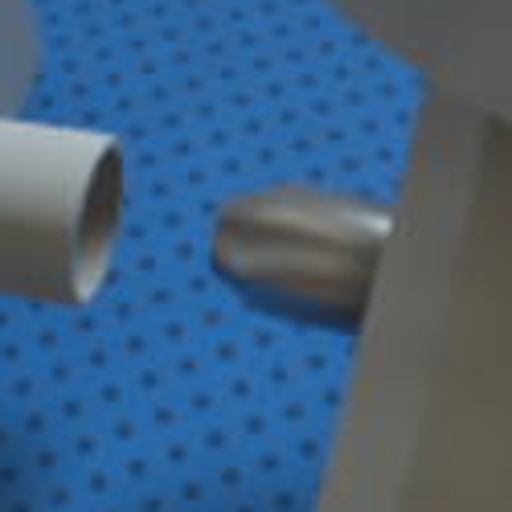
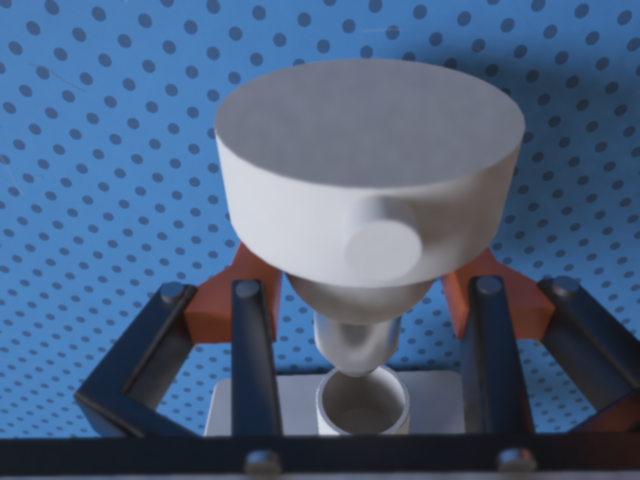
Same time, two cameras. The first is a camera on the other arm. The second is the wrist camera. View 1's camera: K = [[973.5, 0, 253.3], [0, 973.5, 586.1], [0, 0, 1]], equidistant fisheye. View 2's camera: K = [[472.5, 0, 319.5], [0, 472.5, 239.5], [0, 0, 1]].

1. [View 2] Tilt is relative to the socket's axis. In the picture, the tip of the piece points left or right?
left

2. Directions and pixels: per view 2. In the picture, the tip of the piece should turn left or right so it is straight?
right

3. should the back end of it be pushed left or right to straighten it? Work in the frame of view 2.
left

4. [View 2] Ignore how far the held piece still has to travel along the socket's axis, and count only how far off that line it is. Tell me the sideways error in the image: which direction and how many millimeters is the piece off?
Left, 2 mm

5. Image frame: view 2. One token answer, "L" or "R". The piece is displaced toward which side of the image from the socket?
L

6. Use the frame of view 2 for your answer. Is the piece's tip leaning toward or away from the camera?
It's leaning away from the camera.
